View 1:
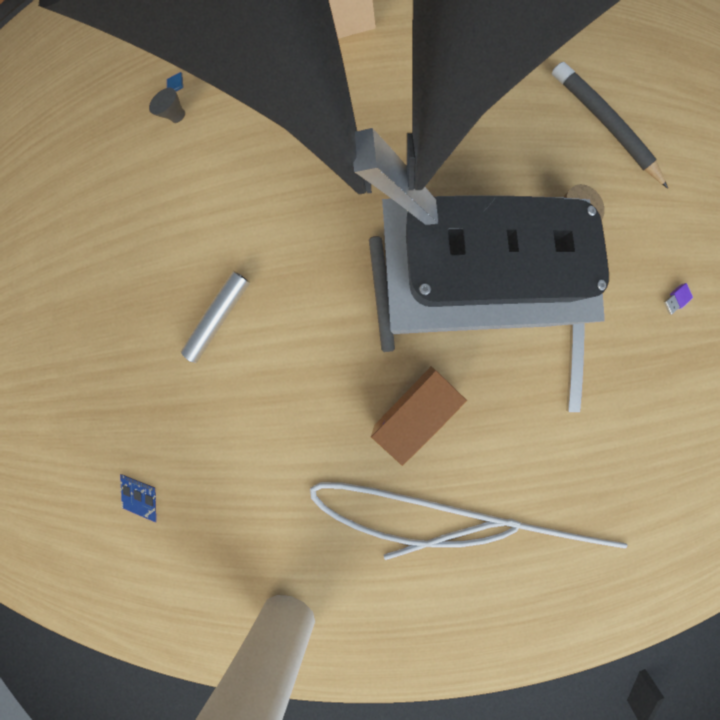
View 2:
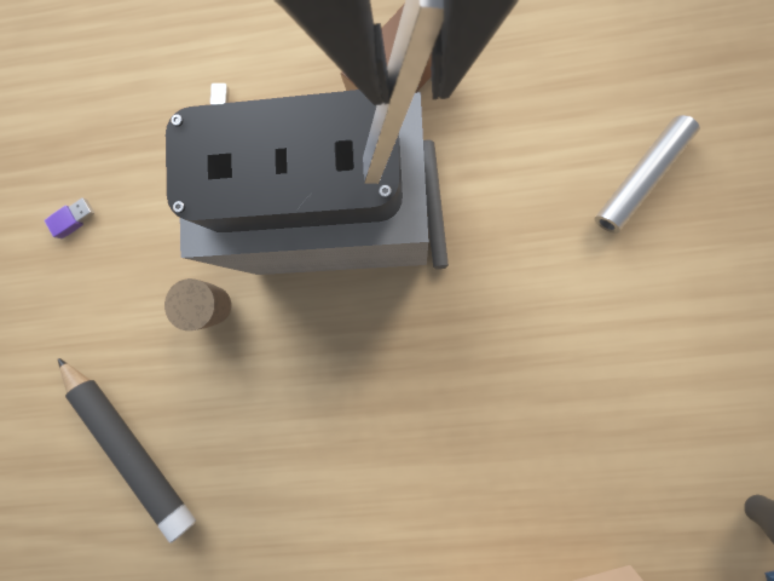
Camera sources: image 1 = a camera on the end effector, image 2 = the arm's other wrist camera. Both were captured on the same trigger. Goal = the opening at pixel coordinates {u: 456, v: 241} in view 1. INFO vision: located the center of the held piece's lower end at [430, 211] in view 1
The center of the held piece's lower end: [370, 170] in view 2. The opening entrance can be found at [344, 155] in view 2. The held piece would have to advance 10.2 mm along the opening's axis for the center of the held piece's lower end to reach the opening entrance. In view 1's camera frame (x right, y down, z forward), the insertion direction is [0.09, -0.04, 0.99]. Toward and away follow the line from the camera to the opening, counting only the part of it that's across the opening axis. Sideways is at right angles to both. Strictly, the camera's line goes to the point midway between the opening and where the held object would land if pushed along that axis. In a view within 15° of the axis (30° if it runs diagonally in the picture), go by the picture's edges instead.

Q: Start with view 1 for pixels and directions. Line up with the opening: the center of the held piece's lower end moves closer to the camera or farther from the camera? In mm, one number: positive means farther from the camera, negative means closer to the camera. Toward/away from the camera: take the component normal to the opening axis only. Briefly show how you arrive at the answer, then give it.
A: View 1: leading end at [430, 211], opening at [456, 241]
View 2: leading end at [370, 170], opening at [344, 155]
Let g be the gap along the axis, d the offset away from view 1's camera, and s the offset to the right in view 1
s ≈ -14.2 mm
In view 1 it looks 5.3 mm out along the axis: 0.3 g + 0.94 d + 0.14 s = 5.3
In view 2 it looks -8.4 mm out along the axis: 0.4 g - 0.61 d + 0.68 s = -8.4
Solving: g = 10.1 mm, d = 4.5 mm
Answer: -4.5
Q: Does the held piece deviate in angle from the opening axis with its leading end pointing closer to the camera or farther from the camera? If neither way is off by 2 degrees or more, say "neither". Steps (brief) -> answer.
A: Leading end at [430, 211]
50 mm back along its center line: [394, 177]
If it were straight, that would be at [443, 153]
The difference has a component of 34.6 px closer to the camera
At about 3.17 px/mm, that's 34.6 / 3.17 = 10.9 mm
Its back end leans asin(10.9 / 50) = 13° that way, so its leading end points farther from the camera
Answer: Farther
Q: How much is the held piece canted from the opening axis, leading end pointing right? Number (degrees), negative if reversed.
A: 12
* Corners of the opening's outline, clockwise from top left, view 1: [447, 228], [463, 228], [465, 254], [450, 254]
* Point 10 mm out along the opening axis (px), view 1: [460, 235]
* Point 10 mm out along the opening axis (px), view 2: [338, 145]
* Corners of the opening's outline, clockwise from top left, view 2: [335, 141], [352, 140], [353, 169], [336, 171]
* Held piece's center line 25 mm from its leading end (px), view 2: [383, 130]
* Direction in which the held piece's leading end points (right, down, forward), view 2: [-0.18, 0.17, 0.97]
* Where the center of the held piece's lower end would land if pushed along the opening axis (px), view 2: [374, 179]
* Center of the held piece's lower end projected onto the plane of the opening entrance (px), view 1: [428, 219]
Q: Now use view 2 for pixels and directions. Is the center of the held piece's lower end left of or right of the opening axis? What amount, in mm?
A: 6.8 mm right
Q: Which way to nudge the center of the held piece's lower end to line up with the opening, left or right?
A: Left
